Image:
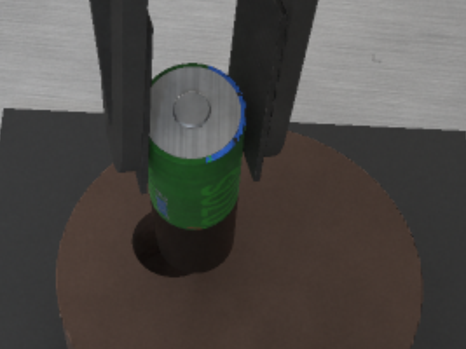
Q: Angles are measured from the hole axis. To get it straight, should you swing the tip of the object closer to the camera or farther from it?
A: closer
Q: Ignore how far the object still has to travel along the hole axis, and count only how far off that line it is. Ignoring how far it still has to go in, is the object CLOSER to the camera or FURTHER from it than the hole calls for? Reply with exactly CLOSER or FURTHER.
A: CLOSER
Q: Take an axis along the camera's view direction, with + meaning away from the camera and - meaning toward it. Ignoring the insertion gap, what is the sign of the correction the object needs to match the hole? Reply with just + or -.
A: +
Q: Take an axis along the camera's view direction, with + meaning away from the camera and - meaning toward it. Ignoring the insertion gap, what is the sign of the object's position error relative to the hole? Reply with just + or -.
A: -
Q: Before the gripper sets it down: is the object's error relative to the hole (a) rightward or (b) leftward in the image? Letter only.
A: a
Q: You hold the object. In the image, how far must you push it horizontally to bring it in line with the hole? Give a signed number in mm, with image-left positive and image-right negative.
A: +5 mm
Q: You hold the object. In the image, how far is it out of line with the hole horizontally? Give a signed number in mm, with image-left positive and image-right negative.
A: -5 mm
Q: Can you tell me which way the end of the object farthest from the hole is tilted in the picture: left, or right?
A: Left
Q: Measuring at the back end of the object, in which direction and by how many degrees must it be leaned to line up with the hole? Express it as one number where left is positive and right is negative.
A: -2.1°
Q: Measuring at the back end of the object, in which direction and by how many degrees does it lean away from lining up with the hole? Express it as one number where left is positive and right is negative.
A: +2.1°
